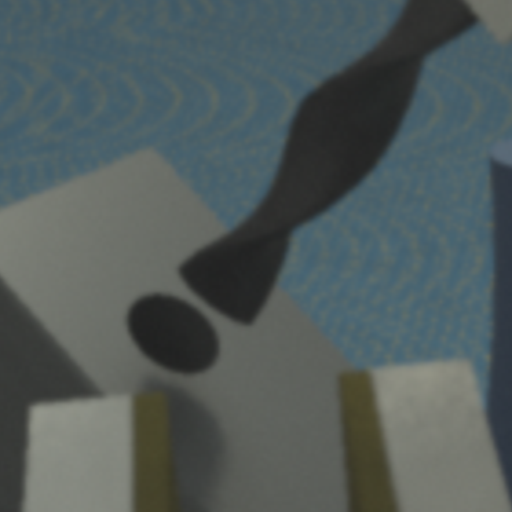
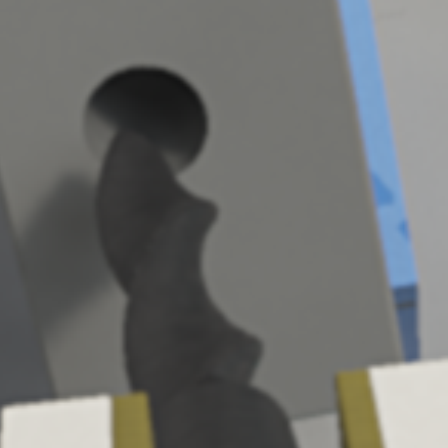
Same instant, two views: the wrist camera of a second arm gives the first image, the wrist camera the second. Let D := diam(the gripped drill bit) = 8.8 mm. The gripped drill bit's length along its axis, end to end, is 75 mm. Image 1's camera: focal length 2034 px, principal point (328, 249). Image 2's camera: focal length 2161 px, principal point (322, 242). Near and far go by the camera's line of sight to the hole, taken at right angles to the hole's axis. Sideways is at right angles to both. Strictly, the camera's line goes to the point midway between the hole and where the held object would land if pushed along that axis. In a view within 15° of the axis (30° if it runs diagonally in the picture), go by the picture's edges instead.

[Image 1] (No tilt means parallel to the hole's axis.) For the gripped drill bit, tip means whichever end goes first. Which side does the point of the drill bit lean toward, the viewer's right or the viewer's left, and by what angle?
The viewer's left, 2°

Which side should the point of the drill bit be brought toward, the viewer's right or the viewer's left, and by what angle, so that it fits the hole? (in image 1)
The viewer's right, 2°

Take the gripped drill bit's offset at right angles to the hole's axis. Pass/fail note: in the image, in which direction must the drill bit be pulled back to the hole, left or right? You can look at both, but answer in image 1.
Left

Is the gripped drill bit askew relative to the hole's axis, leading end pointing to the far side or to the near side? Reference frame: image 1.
near side

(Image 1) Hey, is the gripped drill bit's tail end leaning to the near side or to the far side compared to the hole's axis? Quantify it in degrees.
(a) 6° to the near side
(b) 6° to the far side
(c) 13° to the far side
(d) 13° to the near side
b

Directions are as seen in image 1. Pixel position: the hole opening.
(173, 333)

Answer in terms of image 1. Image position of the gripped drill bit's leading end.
(215, 295)

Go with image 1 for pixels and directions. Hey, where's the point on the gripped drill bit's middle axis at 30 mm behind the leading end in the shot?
(388, 68)

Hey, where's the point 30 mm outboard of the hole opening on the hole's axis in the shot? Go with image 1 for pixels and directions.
(315, 123)

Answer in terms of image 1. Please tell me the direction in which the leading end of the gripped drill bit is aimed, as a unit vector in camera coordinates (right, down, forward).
[-0.53, 0.66, 0.53]

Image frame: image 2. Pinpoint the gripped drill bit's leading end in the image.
(147, 178)

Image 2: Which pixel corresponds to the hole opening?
(145, 124)

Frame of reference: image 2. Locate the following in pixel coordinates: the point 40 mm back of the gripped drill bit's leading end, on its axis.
(214, 430)

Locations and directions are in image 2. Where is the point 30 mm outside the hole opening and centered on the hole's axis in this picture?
(140, 292)

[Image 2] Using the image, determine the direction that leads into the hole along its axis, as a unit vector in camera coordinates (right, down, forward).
[-0.06, -0.42, 0.91]

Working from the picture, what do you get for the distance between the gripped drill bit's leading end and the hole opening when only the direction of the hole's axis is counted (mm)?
7.5 mm

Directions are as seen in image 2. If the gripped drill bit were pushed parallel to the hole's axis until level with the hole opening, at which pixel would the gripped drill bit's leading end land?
(148, 141)

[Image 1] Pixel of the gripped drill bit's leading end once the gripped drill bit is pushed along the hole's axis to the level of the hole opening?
(182, 344)
